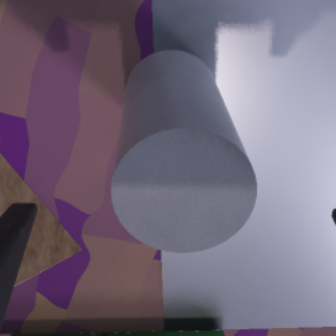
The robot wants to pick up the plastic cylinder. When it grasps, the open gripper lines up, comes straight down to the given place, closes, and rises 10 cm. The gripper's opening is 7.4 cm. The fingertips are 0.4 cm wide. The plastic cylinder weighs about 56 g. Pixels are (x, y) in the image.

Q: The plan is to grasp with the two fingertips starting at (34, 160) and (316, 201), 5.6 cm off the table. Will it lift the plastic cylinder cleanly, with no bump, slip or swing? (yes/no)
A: yes
